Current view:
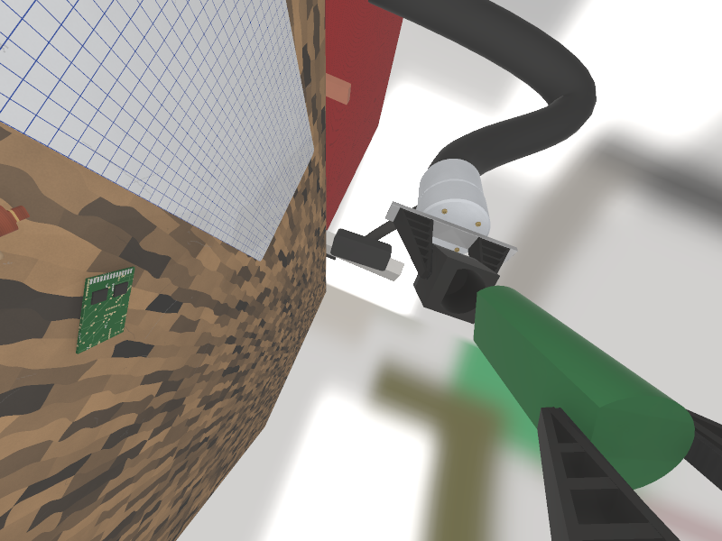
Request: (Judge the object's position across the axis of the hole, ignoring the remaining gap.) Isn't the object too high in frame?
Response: Yes

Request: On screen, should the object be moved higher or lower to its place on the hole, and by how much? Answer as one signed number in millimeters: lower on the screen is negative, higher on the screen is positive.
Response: -8.1 mm

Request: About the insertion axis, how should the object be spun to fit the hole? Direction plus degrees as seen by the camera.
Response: CW 23°

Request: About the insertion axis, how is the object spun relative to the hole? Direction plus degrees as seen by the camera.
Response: CCW 23°

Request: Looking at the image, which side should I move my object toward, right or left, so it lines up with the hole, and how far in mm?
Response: Right, 1.8 mm

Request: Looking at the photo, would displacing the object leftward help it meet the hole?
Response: No

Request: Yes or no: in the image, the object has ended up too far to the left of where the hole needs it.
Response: Yes
